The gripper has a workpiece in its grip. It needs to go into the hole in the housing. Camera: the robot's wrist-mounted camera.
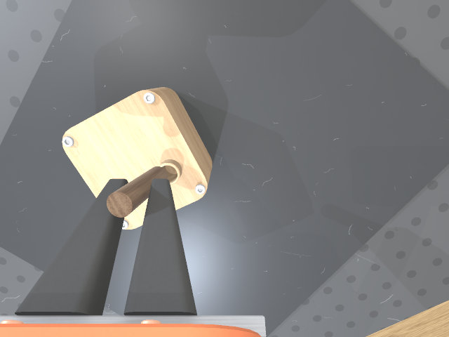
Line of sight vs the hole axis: 23°
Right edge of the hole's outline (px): [177, 174]
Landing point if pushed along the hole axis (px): [164, 168]
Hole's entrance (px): [168, 174]
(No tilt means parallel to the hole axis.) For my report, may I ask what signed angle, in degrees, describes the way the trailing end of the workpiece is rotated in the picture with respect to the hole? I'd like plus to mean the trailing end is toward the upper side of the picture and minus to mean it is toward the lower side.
+4°
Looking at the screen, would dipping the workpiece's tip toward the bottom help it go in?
No
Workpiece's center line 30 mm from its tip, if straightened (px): [138, 201]
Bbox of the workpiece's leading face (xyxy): [148, 166, 167, 185]
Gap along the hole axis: 12.1 mm
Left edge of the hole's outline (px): [158, 174]
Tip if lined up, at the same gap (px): [162, 182]
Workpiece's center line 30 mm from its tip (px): [130, 196]
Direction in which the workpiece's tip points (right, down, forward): [0.13, -0.24, 0.96]
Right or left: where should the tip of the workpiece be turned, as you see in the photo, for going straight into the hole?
left
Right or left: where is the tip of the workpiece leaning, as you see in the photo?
right
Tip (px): [158, 175]
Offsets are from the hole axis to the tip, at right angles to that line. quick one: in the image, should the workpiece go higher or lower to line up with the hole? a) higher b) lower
b
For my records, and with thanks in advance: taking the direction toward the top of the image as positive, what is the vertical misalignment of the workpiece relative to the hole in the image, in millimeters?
+3.4 mm
